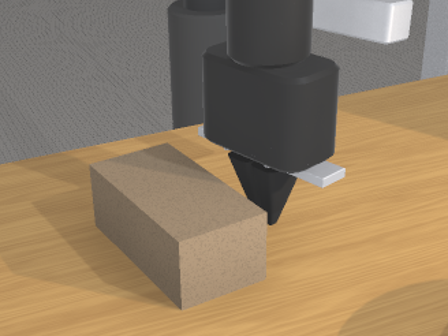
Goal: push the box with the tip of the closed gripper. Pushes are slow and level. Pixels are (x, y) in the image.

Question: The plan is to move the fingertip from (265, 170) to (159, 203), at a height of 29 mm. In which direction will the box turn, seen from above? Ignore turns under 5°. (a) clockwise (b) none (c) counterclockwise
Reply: c

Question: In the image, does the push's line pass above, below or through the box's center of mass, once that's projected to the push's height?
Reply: Above it

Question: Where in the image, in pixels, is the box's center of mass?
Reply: (174, 219)

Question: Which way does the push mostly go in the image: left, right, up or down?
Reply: left
